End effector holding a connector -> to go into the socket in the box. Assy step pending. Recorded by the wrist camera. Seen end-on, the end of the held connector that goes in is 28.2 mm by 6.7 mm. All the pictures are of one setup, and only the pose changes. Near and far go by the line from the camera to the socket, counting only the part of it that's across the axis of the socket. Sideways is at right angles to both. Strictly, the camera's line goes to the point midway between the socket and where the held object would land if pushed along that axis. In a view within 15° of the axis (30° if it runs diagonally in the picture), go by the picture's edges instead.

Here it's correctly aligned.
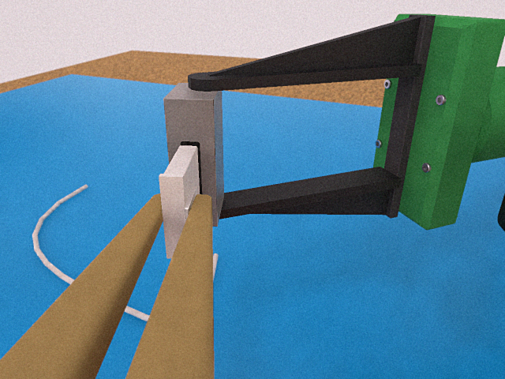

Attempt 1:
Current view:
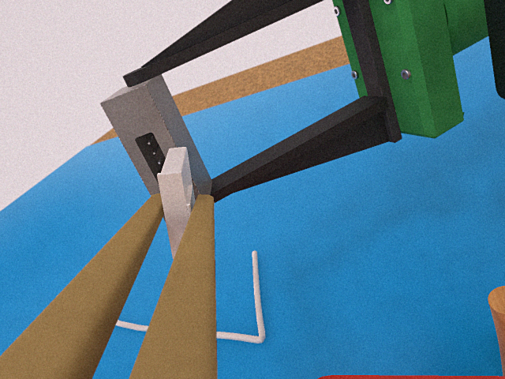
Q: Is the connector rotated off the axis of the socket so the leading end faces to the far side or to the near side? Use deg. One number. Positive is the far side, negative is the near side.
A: 3

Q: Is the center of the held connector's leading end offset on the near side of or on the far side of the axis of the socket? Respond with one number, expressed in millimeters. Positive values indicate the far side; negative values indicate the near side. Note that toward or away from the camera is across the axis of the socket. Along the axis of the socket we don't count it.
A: 1.2

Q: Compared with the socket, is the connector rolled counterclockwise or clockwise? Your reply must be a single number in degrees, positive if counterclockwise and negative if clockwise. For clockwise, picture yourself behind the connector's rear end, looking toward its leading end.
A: -17

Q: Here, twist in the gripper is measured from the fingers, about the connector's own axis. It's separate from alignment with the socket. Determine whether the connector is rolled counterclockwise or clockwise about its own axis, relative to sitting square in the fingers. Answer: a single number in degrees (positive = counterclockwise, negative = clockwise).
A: 5

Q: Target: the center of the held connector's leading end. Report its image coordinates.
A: [183, 182]

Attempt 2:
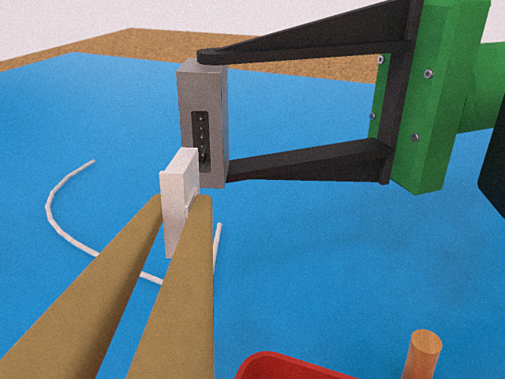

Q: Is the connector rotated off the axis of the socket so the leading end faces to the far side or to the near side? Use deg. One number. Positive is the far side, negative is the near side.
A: 6

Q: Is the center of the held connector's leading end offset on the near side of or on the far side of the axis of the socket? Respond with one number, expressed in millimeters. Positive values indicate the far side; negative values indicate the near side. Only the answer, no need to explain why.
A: 5.1

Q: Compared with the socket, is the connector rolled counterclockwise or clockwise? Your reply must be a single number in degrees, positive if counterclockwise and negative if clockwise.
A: 0

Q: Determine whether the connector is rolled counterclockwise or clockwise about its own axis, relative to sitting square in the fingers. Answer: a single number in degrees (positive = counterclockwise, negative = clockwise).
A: 0

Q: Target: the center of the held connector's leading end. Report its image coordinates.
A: [190, 182]

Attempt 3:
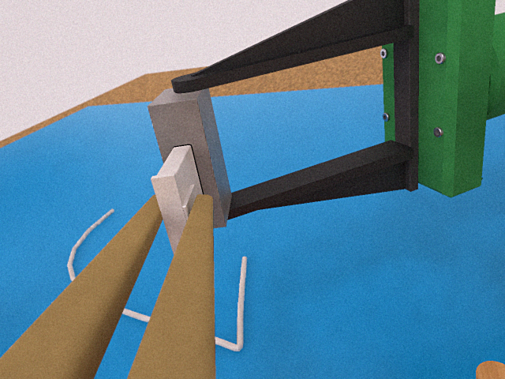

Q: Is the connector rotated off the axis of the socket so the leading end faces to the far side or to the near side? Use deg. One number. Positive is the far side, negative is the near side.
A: 0

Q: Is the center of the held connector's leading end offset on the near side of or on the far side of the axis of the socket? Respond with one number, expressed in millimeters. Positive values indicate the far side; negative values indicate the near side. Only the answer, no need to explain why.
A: -0.1

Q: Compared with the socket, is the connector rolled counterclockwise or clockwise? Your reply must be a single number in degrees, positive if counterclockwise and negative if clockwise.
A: 0

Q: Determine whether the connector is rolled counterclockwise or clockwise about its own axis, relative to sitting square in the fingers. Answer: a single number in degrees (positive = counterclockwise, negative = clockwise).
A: 10

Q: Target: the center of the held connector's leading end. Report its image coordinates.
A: [190, 180]
